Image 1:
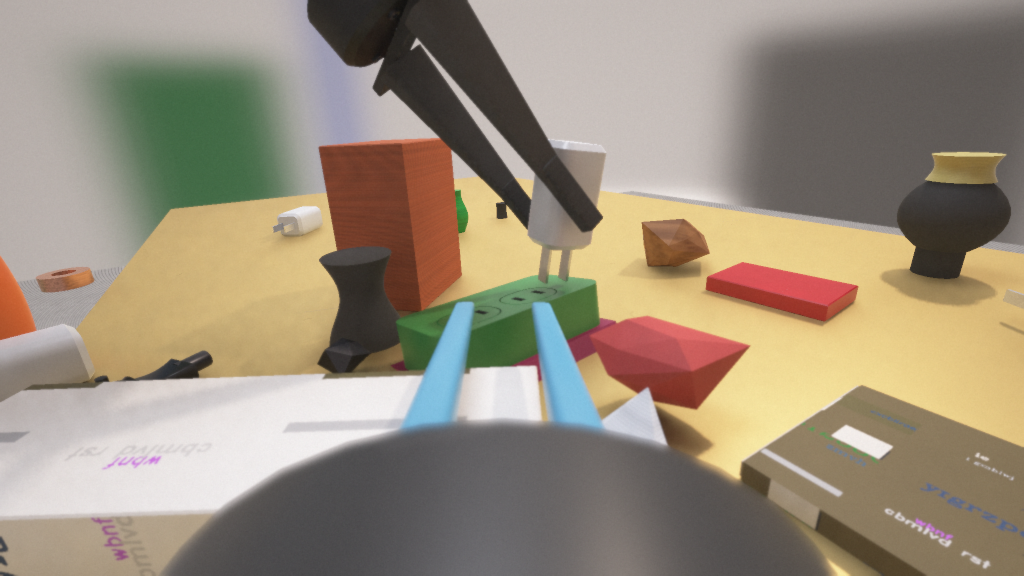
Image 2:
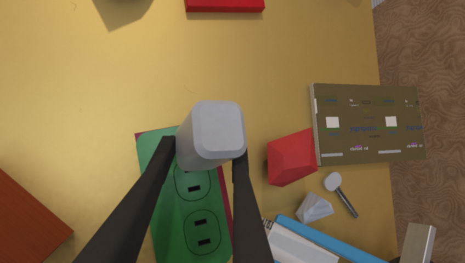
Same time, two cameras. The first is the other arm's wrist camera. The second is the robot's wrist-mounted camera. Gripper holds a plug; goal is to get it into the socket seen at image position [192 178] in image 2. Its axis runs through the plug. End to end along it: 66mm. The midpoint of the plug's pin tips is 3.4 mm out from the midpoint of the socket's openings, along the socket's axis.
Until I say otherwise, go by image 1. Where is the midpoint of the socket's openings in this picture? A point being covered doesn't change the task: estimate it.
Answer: [528, 295]

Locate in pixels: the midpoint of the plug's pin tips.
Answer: [552, 280]

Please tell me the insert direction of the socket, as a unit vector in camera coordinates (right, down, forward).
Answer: [0.13, 0.96, 0.24]

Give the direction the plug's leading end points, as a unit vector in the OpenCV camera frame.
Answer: [-0.11, 0.94, 0.33]

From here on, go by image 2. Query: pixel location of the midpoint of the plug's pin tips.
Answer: [189, 154]

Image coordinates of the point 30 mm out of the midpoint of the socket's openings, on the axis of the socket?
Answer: [193, 182]

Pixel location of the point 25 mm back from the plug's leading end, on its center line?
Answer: [198, 146]

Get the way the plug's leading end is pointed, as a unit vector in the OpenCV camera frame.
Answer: [-0.36, 0.27, 0.89]

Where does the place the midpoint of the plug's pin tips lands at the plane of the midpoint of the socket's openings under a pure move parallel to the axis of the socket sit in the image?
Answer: [189, 154]

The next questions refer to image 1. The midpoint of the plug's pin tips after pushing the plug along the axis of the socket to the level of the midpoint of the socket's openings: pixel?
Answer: [553, 287]

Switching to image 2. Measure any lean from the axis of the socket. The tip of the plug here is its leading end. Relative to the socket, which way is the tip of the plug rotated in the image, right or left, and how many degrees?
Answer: Left, 11 degrees

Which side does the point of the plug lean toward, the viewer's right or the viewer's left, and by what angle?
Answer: The viewer's left, 11°

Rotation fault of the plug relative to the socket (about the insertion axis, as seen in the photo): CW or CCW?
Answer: CW

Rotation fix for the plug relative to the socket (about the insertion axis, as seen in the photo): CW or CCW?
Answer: CCW

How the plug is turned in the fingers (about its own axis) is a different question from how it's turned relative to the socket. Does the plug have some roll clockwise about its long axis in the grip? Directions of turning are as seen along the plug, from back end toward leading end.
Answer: No

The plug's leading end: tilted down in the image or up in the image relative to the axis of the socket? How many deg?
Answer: 9 degrees down

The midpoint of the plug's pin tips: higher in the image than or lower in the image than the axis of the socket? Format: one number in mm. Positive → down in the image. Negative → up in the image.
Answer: -16

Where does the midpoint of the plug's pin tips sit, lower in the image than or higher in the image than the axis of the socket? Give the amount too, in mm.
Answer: 16 mm higher
